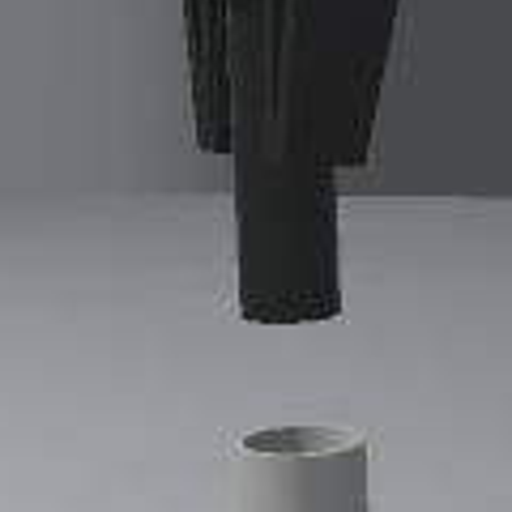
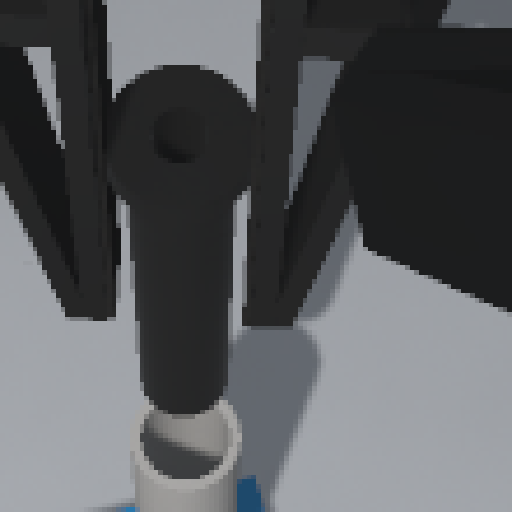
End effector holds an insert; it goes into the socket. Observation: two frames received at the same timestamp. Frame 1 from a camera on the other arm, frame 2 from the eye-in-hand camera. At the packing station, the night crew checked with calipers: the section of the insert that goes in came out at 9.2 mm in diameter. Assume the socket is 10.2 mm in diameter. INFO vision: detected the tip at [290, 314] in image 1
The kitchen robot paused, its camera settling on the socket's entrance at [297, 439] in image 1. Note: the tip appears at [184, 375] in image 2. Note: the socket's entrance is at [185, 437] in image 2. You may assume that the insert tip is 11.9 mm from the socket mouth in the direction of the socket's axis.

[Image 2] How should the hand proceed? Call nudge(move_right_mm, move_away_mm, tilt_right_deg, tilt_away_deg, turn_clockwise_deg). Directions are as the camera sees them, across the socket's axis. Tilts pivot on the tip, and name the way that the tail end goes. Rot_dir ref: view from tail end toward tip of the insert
nudge(0.0, 0.1, 0, 0, 0)
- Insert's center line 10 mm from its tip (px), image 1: [286, 206]
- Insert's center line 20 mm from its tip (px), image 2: [181, 238]
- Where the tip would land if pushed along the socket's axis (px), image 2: [185, 438]
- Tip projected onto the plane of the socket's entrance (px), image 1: [297, 439]
